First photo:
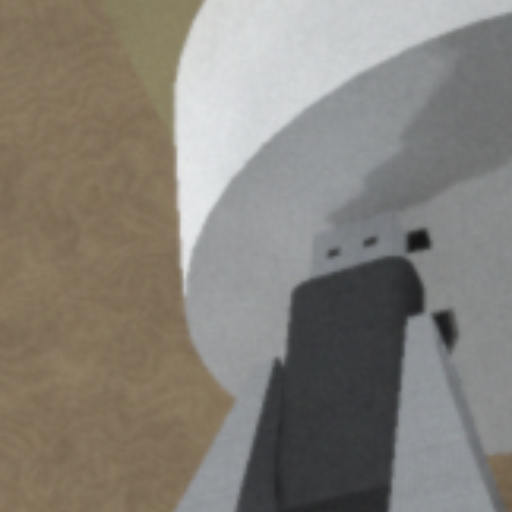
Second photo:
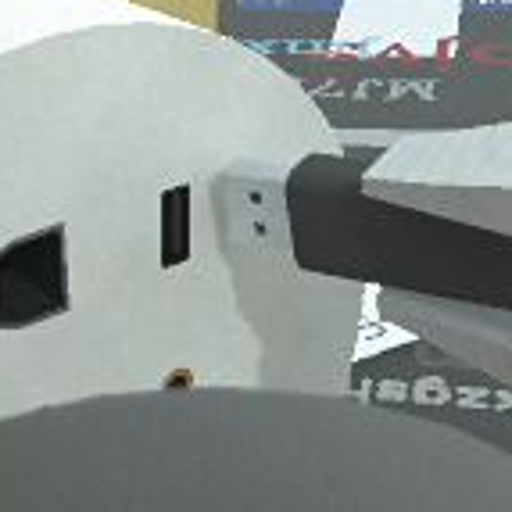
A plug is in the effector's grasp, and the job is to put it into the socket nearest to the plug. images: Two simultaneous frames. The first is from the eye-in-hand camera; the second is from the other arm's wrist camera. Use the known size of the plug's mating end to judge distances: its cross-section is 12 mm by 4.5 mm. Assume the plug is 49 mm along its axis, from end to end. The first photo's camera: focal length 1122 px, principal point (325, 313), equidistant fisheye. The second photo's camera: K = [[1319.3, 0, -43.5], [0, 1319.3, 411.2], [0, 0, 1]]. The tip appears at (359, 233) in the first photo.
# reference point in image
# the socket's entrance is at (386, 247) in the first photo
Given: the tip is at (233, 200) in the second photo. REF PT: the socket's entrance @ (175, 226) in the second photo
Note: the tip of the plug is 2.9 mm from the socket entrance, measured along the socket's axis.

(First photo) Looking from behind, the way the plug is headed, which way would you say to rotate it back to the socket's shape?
Clockwise.

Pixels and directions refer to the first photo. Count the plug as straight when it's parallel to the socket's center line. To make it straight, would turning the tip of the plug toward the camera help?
Yes

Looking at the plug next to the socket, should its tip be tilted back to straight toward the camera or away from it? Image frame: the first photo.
Its tip should be tilted back toward the camera.

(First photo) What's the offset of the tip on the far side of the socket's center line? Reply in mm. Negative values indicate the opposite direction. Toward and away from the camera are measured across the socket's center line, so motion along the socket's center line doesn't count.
-8.3

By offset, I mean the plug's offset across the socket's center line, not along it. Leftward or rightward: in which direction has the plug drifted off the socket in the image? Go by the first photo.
Leftward

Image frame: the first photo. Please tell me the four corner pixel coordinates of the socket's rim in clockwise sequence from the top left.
(339, 247), (427, 227), (432, 248), (347, 268)

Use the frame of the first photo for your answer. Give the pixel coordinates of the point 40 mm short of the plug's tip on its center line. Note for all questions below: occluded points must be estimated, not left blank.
(352, 456)

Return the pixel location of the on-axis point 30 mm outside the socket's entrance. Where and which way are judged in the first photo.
(420, 433)

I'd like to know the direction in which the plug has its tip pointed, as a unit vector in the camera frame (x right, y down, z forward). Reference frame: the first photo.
[0.04, -0.66, 0.75]

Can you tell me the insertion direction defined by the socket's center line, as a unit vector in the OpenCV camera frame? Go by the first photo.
[-0.12, -0.83, 0.55]

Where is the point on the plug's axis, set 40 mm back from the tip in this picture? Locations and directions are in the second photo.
(497, 242)

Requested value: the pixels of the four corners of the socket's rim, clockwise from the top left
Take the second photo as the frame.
(160, 192), (189, 182), (189, 259), (161, 270)

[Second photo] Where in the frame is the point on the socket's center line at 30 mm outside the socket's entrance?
(316, 303)

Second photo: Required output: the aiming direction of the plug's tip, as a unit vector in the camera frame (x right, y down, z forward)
[-0.71, -0.24, 0.66]

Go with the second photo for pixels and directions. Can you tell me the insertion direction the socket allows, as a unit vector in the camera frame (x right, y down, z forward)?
[-0.49, -0.44, 0.75]

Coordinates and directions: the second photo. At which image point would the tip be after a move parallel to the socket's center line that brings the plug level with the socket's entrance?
(220, 193)

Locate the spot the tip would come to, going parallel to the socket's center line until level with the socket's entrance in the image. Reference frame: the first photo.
(356, 217)

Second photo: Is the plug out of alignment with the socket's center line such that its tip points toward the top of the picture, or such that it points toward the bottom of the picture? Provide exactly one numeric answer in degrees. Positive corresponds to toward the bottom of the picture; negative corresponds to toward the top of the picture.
+14

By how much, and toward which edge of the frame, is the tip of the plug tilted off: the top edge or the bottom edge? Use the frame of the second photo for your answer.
14° toward the bottom edge
